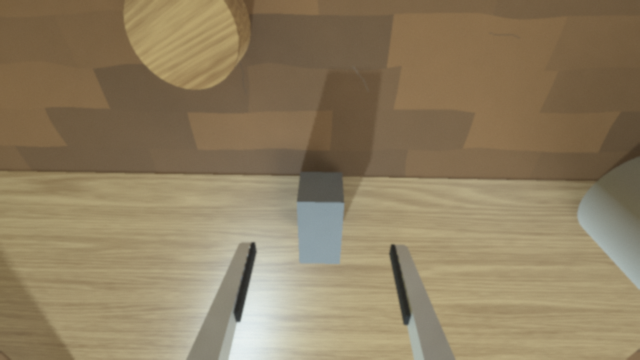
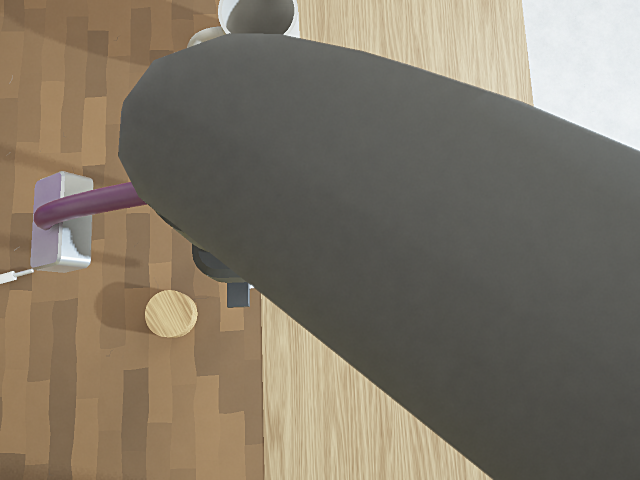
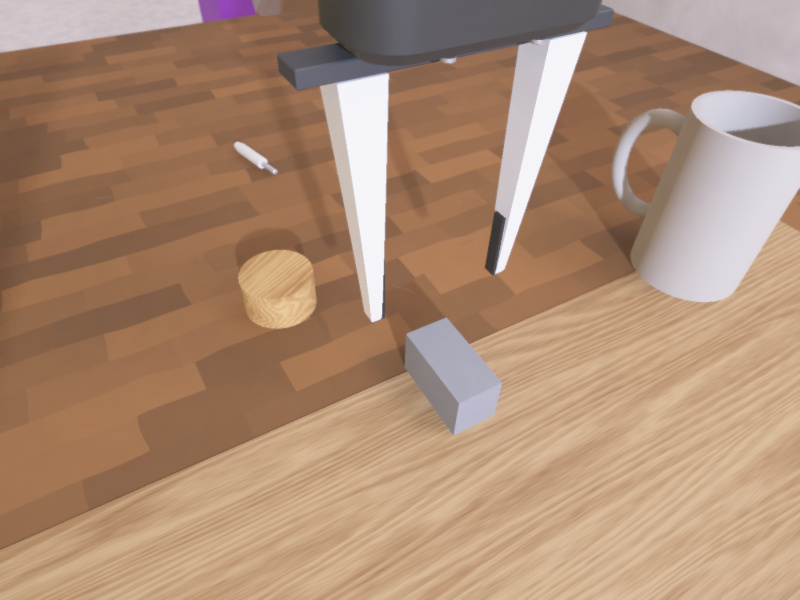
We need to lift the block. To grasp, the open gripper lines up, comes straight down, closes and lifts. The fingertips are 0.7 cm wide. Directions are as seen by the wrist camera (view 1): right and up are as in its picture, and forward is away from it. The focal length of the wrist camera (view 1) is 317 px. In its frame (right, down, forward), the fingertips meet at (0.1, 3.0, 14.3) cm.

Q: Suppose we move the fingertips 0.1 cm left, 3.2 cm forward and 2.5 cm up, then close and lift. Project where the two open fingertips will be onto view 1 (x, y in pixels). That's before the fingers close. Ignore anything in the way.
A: (267, 189) and (375, 190)

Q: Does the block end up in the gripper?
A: Yes

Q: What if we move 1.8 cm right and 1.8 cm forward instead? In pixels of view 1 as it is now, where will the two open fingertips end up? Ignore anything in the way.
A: (298, 238) and (417, 240)

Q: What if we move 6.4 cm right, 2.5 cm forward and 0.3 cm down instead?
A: (385, 241) and (499, 243)
